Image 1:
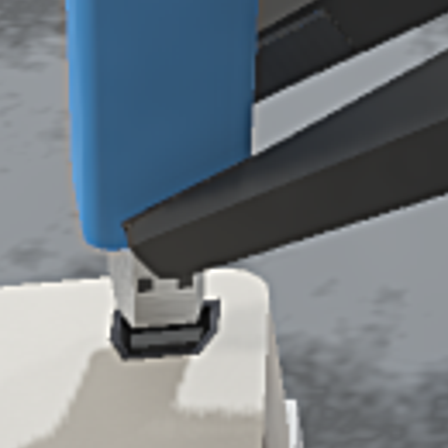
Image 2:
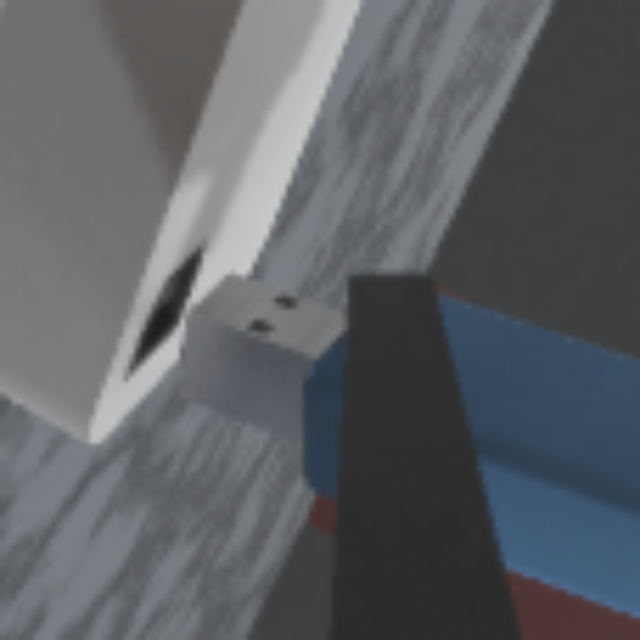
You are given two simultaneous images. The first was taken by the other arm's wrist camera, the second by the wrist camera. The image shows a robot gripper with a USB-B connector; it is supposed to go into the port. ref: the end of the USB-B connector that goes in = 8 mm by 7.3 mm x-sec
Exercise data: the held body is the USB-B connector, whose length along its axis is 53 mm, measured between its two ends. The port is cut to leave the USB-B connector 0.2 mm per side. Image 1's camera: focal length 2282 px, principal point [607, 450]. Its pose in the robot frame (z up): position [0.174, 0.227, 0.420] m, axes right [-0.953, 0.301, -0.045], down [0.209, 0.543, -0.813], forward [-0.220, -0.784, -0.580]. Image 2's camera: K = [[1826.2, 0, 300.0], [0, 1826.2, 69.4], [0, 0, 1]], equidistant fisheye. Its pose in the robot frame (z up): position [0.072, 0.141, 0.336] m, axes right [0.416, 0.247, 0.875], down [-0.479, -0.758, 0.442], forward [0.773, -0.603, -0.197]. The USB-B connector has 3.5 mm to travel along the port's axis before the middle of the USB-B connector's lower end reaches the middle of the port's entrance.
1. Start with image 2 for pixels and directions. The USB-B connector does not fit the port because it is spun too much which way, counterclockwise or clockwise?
counterclockwise
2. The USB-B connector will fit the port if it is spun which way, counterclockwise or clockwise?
clockwise
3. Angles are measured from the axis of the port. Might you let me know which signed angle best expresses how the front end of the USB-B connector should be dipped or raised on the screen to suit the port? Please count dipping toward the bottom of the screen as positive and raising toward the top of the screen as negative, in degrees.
-6.8°
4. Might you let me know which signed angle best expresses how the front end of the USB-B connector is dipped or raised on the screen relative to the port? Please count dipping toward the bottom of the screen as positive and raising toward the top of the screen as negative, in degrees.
+6.8°
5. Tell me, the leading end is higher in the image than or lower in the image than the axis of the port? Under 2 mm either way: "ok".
ok
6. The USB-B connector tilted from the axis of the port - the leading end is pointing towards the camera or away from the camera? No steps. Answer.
Away
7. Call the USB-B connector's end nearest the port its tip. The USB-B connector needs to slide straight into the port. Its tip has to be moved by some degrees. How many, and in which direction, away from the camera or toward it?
16.9 degrees, toward the camera.
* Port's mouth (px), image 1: [164, 330]
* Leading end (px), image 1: [159, 297]
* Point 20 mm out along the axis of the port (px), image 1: [128, 136]
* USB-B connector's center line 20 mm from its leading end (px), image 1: [160, 135]
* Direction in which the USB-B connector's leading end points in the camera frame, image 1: [-0.15, 0.64, 0.75]
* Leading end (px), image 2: [209, 329]
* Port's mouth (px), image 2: [168, 307]
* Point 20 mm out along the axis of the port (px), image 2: [405, 433]
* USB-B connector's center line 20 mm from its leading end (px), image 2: [448, 419]
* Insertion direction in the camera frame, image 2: [-0.88, -0.44, 0.20]
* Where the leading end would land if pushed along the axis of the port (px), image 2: [168, 307]
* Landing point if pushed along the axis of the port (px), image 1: [165, 330]
